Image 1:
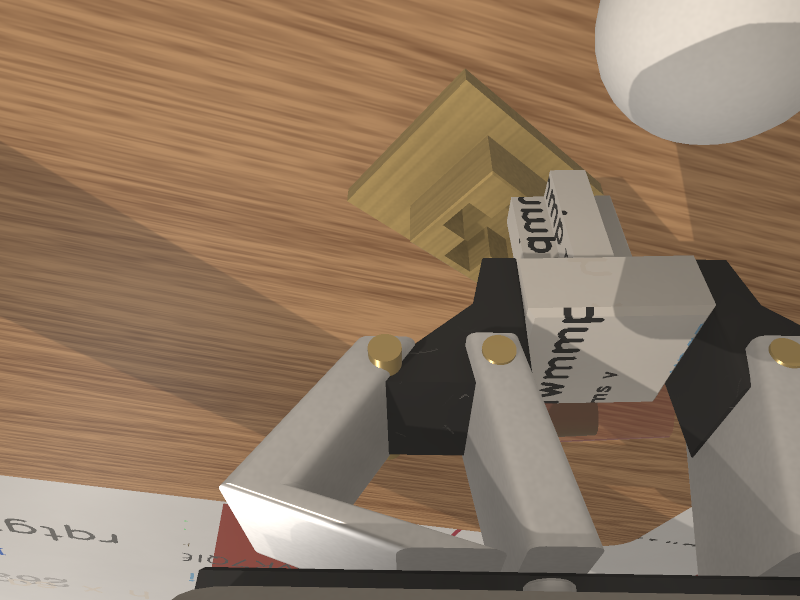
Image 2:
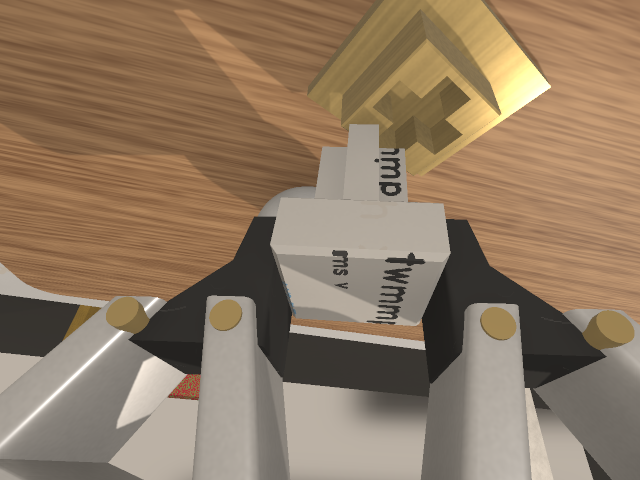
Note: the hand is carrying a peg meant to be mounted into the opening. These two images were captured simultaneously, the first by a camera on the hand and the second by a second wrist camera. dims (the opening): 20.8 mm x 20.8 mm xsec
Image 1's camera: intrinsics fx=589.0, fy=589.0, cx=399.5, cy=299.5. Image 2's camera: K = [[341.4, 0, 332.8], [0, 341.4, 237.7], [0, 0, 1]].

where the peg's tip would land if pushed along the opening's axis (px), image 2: [362, 154]

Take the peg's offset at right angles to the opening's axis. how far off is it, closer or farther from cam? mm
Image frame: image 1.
closer, 5.9 mm

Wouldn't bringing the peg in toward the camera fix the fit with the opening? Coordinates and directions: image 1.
No
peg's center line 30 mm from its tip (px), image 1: [590, 329]

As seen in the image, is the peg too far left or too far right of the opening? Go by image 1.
Too far right

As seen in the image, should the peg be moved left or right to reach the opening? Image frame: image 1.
Left
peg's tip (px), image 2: [362, 158]
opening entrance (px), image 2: [419, 121]
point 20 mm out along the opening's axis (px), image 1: [499, 309]
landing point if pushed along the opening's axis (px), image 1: [556, 204]
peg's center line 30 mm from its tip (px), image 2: [357, 262]
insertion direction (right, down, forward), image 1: [0.02, -0.76, 0.65]
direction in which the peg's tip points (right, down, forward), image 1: [-0.02, -0.77, 0.63]
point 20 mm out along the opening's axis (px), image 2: [429, 188]
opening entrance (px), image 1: [490, 238]

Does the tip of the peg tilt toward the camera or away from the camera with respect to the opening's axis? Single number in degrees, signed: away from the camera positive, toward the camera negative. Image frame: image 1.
-2

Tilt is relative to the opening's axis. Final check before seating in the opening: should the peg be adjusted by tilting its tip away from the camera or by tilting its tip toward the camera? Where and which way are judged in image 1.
It should be adjusted by tilting its tip 2° away from the camera.
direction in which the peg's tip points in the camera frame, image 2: [0.08, -0.81, 0.58]

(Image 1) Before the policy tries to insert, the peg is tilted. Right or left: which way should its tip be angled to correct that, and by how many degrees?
Right, 2 degrees

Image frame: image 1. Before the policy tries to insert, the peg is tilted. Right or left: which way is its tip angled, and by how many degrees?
Left, 2 degrees
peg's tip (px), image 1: [557, 208]

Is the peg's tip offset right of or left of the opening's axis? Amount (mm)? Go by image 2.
left, 13.4 mm

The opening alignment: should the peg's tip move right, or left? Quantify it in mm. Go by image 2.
right, 13.4 mm
